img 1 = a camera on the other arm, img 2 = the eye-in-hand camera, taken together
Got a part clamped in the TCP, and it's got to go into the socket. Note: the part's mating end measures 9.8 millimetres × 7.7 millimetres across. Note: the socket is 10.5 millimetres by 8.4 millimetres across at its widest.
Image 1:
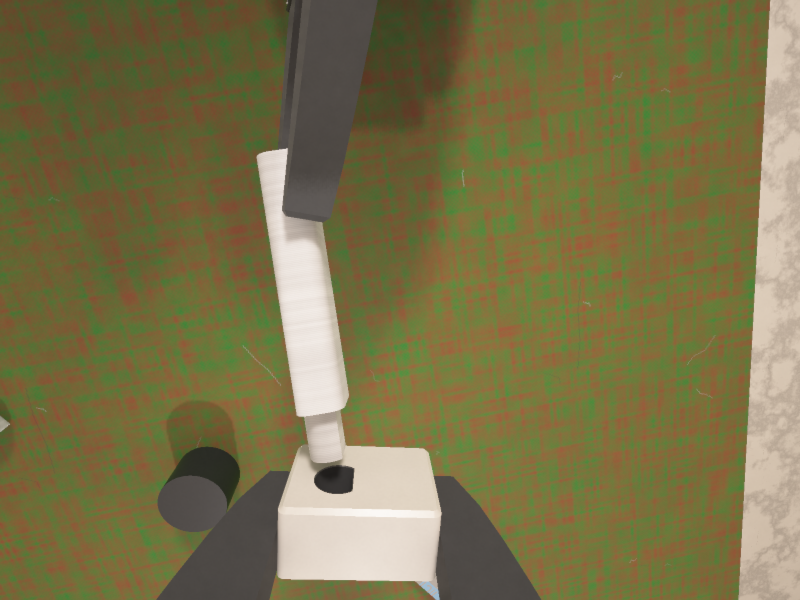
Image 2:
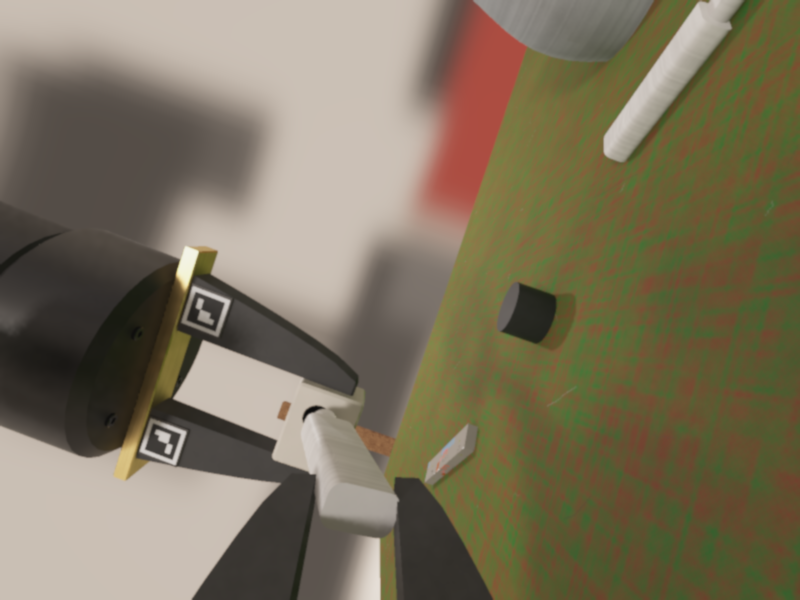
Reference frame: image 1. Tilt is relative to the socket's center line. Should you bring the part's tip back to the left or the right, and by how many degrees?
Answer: The left, 11°
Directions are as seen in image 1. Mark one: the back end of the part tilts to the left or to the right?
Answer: left
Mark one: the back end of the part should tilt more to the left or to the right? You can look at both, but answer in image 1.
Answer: right
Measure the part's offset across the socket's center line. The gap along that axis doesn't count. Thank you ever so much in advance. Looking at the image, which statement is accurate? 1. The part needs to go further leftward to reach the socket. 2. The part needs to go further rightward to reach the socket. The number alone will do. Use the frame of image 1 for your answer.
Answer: 2
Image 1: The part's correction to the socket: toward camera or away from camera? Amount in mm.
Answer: Toward camera, 3 mm.
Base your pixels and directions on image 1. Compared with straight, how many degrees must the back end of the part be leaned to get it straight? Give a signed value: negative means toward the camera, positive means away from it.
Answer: -12°
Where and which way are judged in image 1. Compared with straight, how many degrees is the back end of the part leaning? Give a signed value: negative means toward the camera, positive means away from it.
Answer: +12°
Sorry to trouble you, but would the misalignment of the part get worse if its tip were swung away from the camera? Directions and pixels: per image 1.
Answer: No
